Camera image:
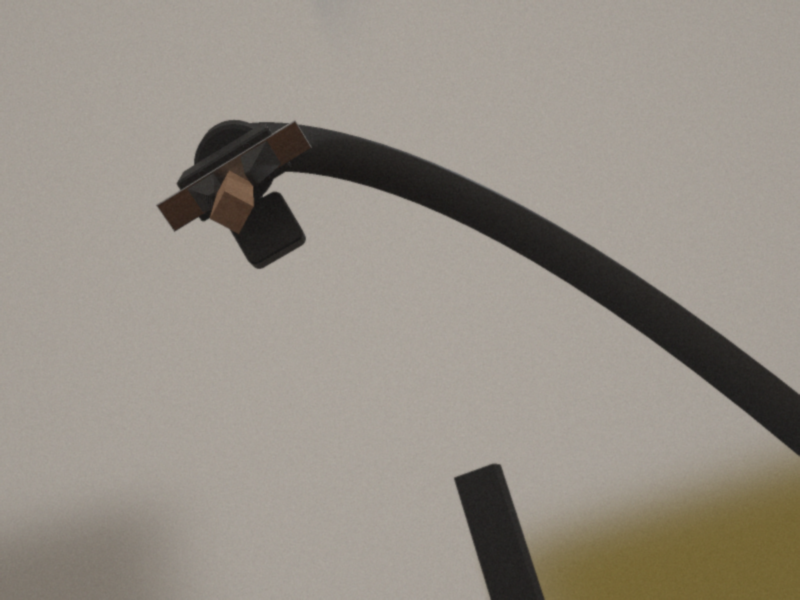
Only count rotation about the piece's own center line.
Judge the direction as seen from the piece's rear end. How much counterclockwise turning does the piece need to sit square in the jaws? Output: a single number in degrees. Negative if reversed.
+30

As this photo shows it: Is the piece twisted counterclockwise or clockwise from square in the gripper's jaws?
Counterclockwise

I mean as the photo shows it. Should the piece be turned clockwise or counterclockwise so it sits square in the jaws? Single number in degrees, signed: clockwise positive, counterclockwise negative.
+30
